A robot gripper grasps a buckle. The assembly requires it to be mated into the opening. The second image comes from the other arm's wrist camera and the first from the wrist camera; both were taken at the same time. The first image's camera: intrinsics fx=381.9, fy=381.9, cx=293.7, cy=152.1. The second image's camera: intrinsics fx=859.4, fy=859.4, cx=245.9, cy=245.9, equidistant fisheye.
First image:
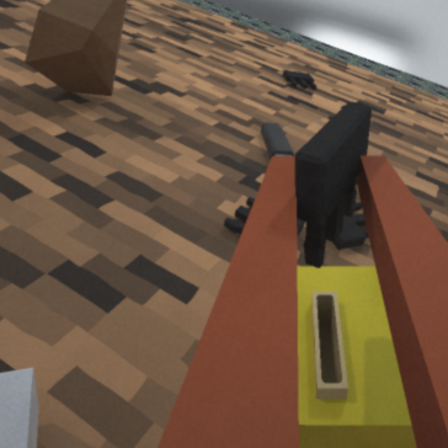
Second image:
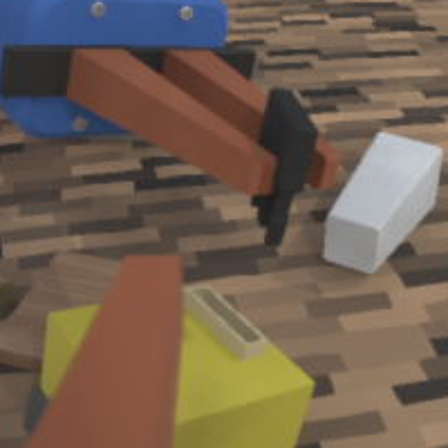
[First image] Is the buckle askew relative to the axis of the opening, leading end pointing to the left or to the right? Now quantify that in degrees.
0.6° right
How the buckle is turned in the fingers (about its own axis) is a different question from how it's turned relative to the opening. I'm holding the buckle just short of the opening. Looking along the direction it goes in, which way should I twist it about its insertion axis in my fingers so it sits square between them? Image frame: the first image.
Counterclockwise
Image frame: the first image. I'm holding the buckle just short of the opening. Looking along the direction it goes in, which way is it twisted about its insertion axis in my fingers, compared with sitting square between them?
Clockwise
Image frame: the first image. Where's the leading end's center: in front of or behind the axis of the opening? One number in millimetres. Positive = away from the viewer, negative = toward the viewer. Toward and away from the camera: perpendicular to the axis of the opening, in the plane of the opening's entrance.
+6.7
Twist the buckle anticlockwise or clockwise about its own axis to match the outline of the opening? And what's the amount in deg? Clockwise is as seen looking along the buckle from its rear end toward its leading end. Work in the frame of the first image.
27.8° anticlockwise
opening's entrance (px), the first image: (328, 334)
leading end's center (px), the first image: (331, 235)
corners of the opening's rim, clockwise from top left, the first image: (316, 294), (333, 294), (342, 383), (321, 383)
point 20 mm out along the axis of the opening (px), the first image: (331, 289)
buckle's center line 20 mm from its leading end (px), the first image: (334, 175)
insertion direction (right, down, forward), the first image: [0.00, 0.87, 0.50]
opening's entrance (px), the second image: (225, 313)
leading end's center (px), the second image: (264, 223)
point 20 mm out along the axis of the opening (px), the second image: (239, 255)
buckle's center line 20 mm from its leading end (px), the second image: (281, 156)
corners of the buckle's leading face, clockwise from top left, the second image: (249, 202), (264, 204), (281, 246), (265, 244)
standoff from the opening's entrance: 33.7 mm
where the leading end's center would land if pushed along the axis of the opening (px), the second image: (239, 325)
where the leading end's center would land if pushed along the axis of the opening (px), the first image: (326, 315)
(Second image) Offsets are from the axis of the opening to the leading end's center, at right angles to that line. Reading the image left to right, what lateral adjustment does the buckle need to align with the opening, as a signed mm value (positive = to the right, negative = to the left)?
-4.8 mm
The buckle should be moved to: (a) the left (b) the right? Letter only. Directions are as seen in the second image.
a
